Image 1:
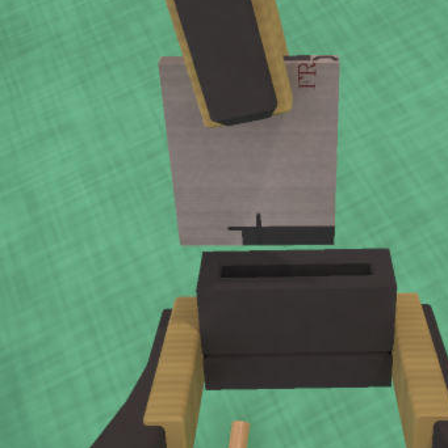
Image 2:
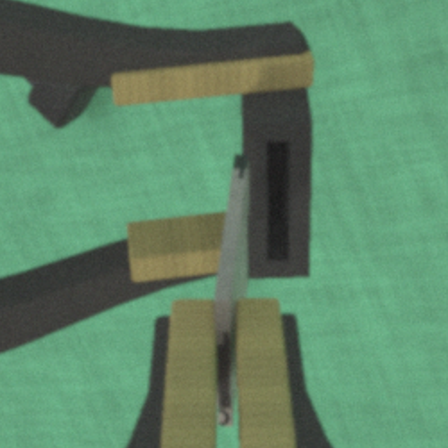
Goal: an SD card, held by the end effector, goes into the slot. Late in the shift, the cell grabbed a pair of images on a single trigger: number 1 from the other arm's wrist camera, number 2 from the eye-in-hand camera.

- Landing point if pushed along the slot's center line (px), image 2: [240, 177]
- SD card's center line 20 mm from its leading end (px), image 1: [252, 134]
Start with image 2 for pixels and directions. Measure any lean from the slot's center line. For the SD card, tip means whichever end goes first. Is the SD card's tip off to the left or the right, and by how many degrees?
The right, 6°
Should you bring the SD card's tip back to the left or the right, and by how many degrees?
The left, 6°
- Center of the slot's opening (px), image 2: [278, 205]
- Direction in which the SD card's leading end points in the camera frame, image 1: [0.01, 0.83, 0.56]
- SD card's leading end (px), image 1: [257, 241]
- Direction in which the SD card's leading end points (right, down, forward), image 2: [0.09, -0.54, 0.83]
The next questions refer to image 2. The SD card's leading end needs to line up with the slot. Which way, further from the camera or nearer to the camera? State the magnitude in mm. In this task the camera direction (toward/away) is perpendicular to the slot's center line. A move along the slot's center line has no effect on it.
Further, 6.3 mm
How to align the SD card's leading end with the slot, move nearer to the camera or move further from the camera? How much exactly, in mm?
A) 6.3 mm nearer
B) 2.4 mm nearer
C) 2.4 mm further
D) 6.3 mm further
D
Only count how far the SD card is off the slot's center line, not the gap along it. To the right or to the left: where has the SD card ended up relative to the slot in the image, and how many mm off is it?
To the left, 6.0 mm
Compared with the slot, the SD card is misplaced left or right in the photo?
Left
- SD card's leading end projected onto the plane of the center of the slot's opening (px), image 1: [259, 292]
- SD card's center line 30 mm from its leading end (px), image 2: [225, 355]
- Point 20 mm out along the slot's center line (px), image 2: [286, 285]
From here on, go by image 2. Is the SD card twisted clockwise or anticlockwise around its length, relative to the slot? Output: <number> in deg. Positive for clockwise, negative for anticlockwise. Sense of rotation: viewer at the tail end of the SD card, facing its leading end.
1
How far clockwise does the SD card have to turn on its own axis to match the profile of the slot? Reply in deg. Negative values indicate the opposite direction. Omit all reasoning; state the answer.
-1
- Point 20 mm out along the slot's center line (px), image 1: [294, 165]
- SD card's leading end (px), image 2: [242, 215]
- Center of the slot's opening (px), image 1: [296, 268]
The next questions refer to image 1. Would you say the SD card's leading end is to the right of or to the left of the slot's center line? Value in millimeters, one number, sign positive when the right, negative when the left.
-6.2
